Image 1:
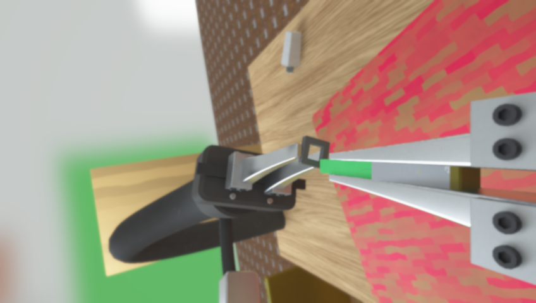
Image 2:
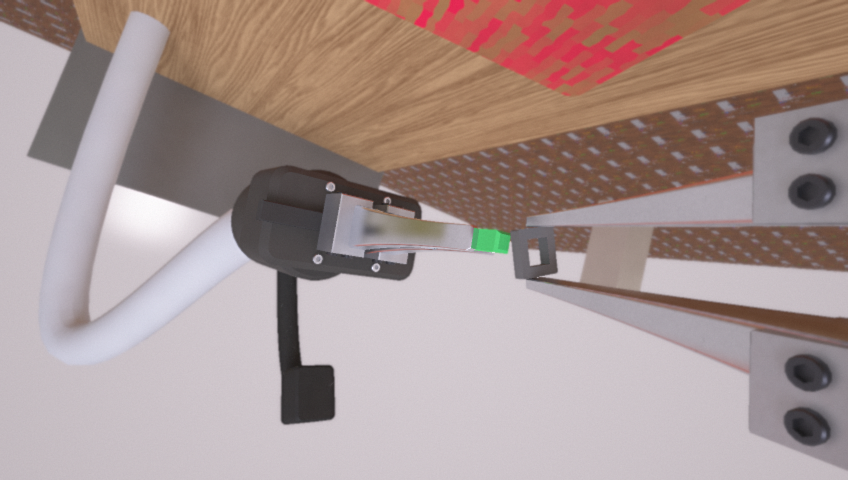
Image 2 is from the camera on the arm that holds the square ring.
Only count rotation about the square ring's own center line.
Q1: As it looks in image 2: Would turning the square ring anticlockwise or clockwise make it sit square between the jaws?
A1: Clockwise

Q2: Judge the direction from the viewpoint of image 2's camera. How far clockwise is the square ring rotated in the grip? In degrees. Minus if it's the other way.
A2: -4
